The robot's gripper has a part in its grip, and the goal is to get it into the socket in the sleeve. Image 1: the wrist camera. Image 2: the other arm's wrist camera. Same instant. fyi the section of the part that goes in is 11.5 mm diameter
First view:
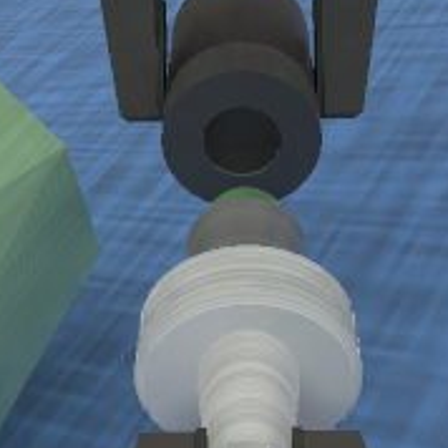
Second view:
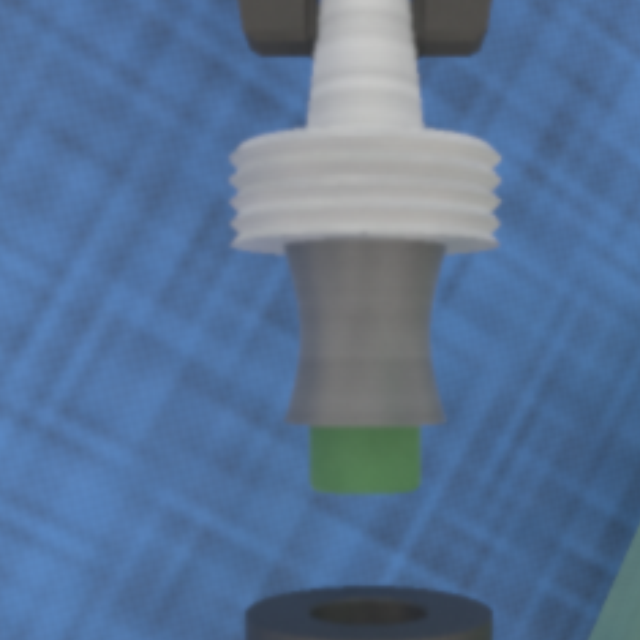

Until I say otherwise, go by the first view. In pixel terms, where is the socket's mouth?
(241, 142)
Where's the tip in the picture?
(245, 218)
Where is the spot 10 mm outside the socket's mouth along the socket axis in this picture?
(242, 178)
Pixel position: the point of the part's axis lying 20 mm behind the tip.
(246, 307)
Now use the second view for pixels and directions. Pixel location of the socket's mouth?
(368, 610)
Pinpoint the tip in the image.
(365, 488)
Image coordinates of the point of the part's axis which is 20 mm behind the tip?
(365, 293)
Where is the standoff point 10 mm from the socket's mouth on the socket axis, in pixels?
(368, 510)
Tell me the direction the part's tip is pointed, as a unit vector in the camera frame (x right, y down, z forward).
[0.00, 1.00, 0.07]
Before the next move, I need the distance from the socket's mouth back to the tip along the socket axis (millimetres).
11
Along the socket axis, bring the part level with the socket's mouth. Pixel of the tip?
(365, 597)
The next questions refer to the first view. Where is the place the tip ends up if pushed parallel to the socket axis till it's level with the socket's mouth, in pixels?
(244, 175)
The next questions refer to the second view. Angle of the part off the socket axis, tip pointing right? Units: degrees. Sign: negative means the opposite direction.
0
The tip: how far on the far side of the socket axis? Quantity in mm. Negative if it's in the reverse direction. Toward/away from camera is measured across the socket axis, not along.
6
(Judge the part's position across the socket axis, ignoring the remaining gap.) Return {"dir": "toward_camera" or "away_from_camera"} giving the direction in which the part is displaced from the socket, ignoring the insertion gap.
{"dir": "away_from_camera"}
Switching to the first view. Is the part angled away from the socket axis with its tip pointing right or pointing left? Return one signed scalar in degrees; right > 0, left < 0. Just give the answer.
0
